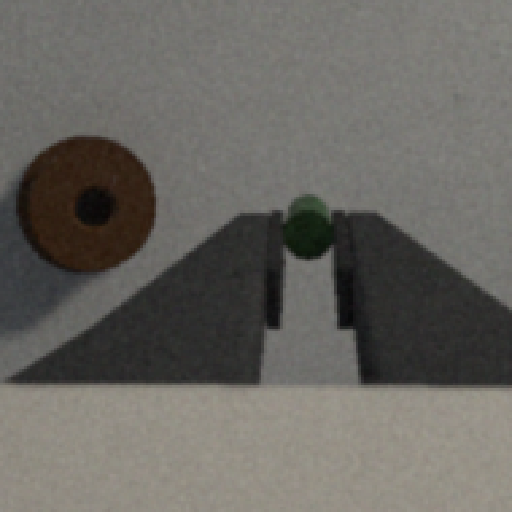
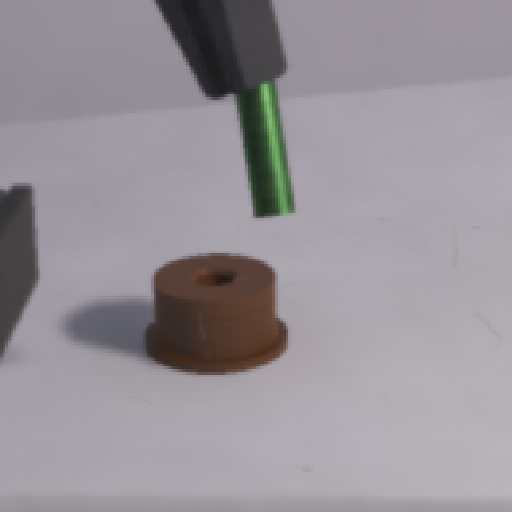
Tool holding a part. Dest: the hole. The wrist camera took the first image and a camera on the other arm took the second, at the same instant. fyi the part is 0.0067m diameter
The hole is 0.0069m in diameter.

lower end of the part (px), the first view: (308, 215)
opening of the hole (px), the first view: (94, 208)
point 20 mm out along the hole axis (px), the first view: (109, 217)
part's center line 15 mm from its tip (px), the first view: (308, 224)
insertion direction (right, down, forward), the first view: [-0.27, -0.02, 0.96]
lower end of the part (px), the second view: (275, 215)
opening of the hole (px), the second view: (214, 276)
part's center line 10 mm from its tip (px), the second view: (265, 152)
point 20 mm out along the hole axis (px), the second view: (210, 170)
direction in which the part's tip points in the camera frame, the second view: [0.15, 0.99, -0.04]
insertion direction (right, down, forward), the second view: [0.03, 0.96, 0.28]
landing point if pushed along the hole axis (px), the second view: (277, 346)
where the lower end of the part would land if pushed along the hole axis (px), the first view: (266, 206)
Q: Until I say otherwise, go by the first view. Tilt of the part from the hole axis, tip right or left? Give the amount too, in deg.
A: 20° right
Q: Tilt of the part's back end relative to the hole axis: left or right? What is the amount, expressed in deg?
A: 20° left
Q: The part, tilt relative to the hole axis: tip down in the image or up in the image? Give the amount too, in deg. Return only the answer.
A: 1° up
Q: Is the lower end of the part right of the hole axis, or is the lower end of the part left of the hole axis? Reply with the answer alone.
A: right
